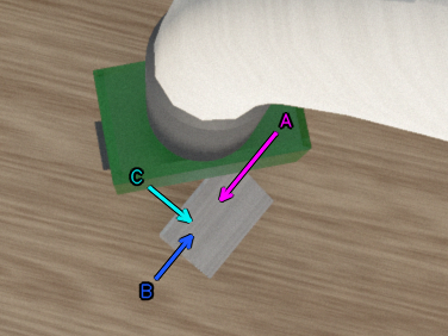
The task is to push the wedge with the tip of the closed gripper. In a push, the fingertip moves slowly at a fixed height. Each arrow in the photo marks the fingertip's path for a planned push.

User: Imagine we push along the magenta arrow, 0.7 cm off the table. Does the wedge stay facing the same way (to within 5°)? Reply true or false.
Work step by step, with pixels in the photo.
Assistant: The push goes from (275, 133) to (221, 199).
In the photo, it goes mostly down.
The center of mass is at (210, 211).
The push's line passes through the center of mass.
Pushing down, through the center of mass, slides it with almost no turn.
Answer: true
